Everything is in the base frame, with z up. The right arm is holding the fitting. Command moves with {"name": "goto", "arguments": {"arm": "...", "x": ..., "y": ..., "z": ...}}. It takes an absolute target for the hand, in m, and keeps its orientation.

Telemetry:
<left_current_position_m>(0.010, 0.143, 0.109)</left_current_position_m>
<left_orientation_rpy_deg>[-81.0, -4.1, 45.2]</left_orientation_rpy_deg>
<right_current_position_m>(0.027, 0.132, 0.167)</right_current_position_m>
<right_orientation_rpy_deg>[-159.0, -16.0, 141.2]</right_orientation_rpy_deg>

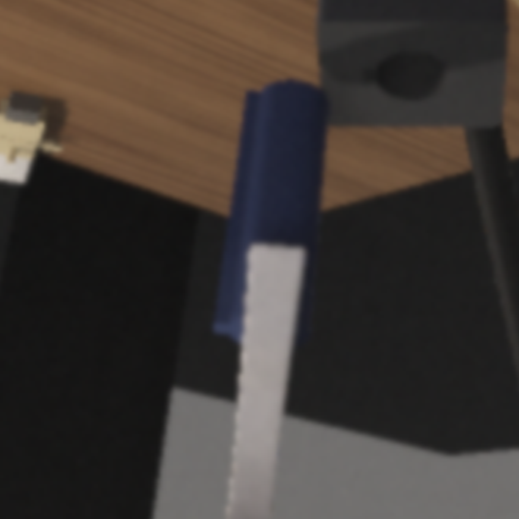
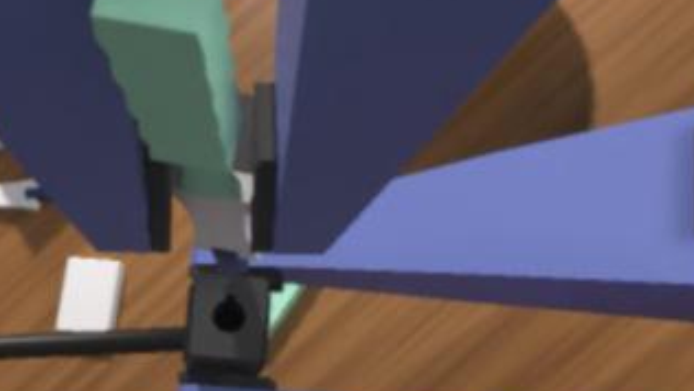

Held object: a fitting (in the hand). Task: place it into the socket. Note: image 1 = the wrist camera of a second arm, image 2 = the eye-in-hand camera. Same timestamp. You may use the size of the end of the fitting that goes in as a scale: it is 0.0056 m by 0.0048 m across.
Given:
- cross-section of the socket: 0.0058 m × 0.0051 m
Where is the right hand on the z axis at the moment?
0.167
